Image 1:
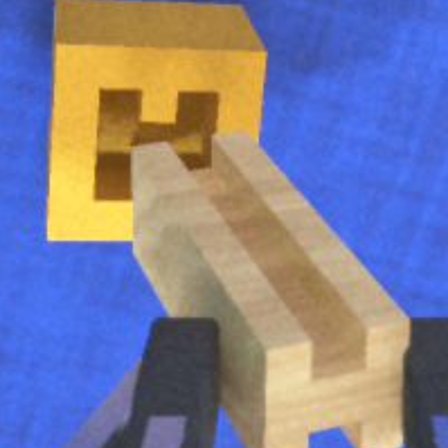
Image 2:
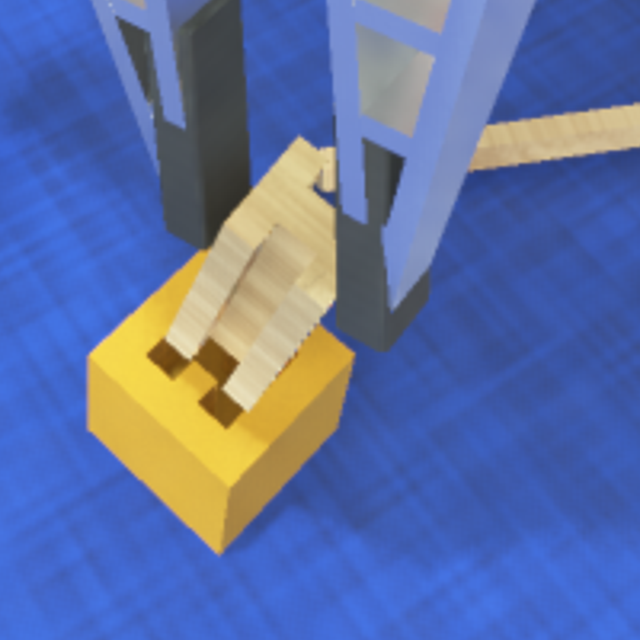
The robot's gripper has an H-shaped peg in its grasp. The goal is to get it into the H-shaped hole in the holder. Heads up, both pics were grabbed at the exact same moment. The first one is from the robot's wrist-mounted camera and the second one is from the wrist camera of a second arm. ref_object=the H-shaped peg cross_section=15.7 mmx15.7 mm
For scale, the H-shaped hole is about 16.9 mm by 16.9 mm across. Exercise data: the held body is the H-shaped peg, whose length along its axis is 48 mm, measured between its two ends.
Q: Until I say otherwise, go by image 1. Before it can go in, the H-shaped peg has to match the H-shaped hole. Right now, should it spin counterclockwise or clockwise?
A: clockwise
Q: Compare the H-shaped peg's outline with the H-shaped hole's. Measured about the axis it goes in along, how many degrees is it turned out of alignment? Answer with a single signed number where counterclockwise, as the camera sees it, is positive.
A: +5 degrees
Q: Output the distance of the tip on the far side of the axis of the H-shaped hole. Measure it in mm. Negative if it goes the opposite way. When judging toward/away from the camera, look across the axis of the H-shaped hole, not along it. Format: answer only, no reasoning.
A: 2.2
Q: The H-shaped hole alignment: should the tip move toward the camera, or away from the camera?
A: Toward
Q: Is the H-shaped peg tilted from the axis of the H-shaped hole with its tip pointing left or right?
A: Left
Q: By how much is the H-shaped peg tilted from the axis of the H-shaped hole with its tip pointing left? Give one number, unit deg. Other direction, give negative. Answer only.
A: 11
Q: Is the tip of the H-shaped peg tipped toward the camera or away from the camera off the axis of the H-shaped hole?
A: Toward
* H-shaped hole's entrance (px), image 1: (156, 146)
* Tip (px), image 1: (189, 191)
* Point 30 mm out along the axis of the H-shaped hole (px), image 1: (176, 236)
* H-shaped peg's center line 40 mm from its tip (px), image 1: (305, 356)
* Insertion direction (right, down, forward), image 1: [-0.19, -0.26, 0.95]
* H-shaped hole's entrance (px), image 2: (222, 355)
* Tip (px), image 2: (238, 334)
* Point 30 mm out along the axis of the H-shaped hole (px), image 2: (235, 254)
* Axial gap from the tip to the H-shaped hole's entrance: 12.9 mm
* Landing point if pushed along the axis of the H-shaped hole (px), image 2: (233, 375)
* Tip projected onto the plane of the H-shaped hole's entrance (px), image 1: (179, 155)
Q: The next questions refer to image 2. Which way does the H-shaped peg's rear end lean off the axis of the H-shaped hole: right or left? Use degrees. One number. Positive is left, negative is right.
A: -8
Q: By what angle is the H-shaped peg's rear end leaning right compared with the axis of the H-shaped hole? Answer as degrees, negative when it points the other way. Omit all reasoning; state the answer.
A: 8
